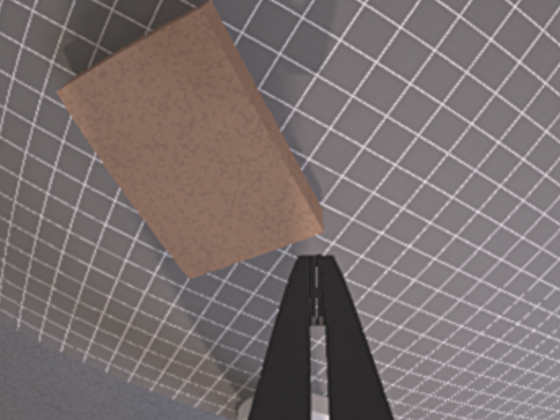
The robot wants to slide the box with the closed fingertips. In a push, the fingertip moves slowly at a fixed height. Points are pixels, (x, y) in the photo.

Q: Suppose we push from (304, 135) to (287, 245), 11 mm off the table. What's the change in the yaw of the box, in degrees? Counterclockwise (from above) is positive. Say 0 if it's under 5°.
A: -19
